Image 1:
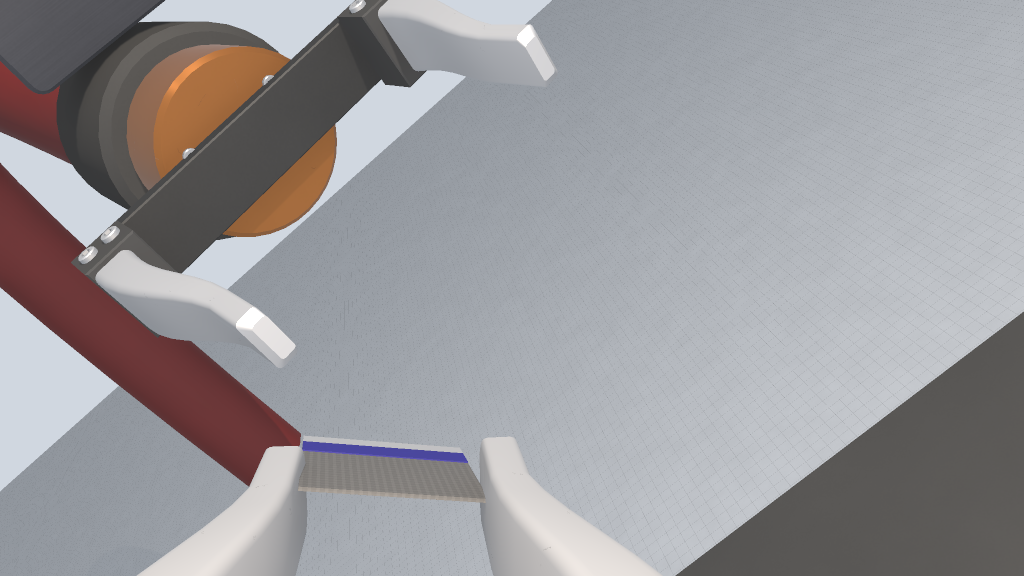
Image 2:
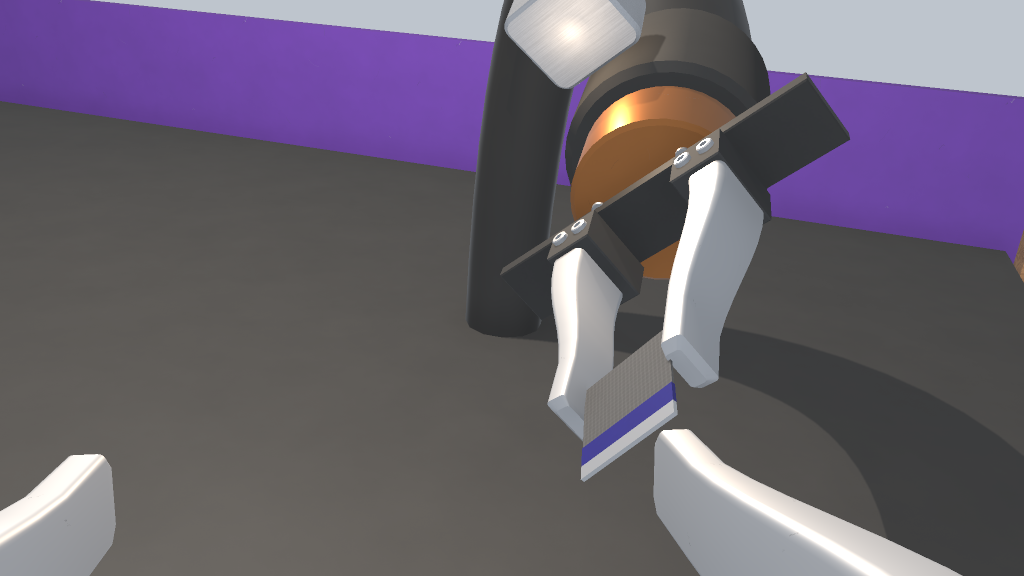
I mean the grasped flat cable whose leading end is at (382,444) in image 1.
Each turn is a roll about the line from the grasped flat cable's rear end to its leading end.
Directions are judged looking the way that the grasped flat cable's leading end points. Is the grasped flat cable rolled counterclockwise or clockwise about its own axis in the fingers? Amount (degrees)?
clockwise, 8 degrees

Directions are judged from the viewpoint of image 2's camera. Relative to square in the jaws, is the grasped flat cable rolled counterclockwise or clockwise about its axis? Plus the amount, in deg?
counterclockwise, 8 degrees
